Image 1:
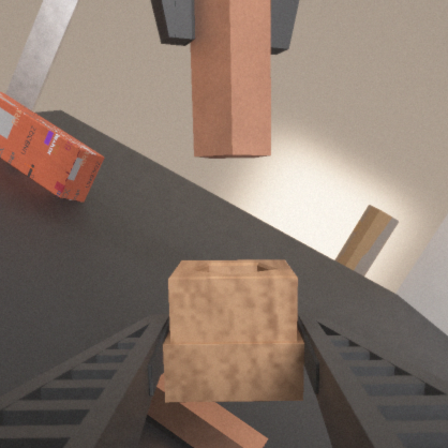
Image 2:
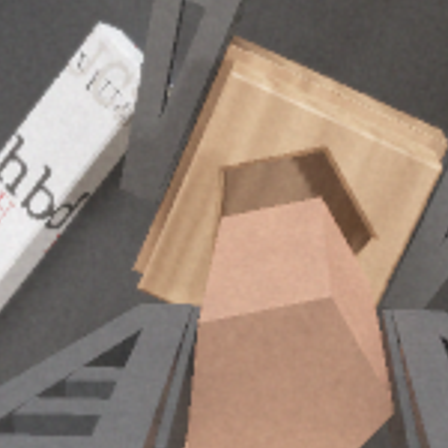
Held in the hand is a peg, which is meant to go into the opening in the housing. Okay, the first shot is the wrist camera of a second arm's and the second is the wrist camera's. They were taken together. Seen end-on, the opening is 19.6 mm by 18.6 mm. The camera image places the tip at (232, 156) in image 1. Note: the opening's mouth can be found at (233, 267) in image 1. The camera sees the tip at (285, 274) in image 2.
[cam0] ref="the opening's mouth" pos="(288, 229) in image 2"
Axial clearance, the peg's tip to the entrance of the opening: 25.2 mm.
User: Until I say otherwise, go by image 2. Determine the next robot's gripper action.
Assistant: It's lined up and straight, so guide it straight in.
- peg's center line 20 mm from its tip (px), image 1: (230, 61)
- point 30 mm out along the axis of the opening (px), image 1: (231, 134)
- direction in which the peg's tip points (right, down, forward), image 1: [0.01, 0.97, 0.24]
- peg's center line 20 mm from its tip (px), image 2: (284, 323)
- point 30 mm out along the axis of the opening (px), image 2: (285, 287)
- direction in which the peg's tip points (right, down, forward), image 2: [0.00, -0.29, 0.96]
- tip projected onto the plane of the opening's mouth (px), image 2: (287, 227)
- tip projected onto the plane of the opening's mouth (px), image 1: (233, 267)
